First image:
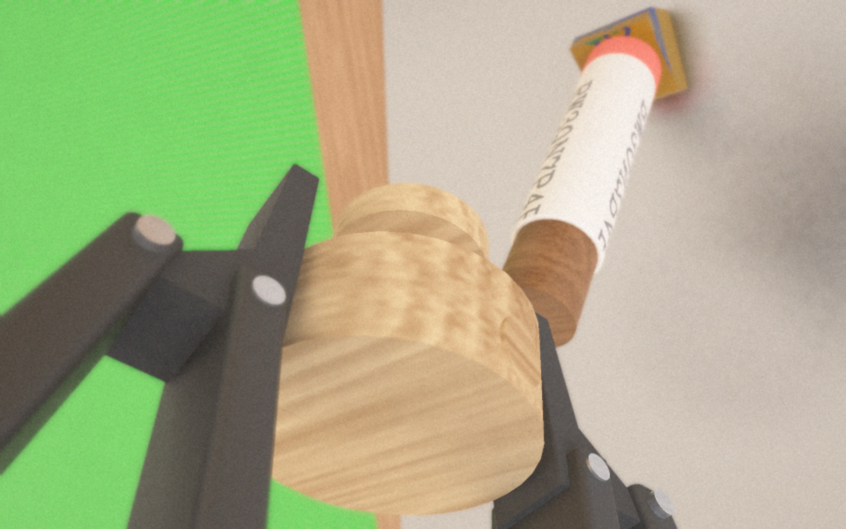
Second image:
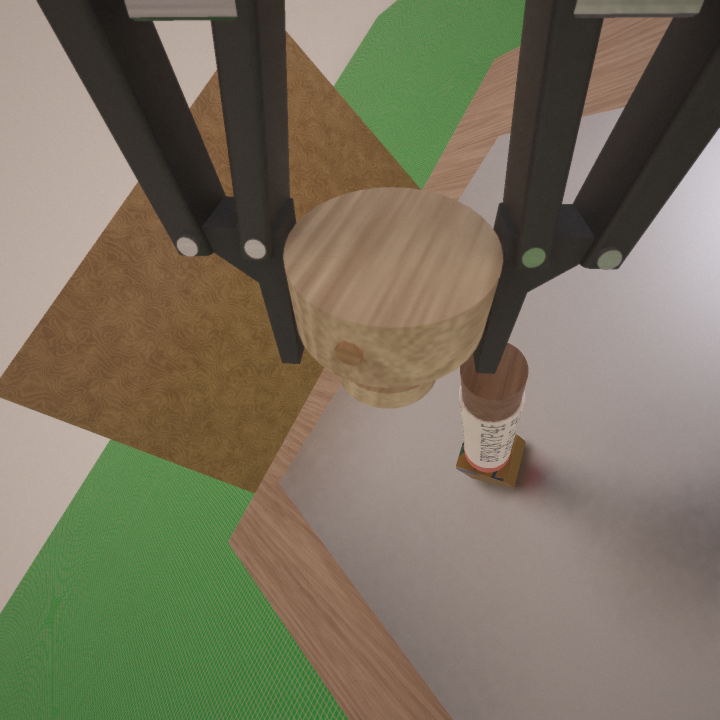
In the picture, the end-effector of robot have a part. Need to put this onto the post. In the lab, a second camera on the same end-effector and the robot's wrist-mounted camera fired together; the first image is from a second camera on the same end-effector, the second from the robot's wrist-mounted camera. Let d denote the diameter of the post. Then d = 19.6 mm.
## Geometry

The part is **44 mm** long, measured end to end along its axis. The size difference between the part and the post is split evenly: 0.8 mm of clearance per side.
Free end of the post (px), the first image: x=530, y=318
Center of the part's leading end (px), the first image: x=411, y=244
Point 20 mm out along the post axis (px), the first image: x=502, y=393
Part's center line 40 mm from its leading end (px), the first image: x=386, y=414
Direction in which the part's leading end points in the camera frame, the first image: [0.08, -0.69, 0.72]
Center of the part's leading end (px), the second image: x=387, y=365
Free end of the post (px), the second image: x=493, y=369
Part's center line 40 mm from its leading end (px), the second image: x=391, y=262
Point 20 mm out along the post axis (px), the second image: x=496, y=338
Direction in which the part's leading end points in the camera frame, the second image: [0.03, 0.61, 0.79]
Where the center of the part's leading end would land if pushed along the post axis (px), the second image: x=390, y=373
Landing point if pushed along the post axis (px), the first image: x=421, y=225
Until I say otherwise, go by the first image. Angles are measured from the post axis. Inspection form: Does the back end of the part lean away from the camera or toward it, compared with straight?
The back end leans 7.6° toward the camera.
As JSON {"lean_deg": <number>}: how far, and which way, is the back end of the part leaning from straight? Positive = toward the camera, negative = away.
{"lean_deg": 7.6}
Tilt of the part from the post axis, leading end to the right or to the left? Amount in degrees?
Left, 15.4°
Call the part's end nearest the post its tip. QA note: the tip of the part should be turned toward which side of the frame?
Right
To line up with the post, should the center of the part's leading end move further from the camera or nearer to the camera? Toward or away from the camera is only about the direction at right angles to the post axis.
Further
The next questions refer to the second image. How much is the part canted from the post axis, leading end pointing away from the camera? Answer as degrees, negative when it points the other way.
-11.4
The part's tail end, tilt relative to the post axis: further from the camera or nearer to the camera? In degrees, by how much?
Further, 11.4°
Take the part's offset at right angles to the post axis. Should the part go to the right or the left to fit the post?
It should go to the right.
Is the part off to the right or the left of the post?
It's off to the left.
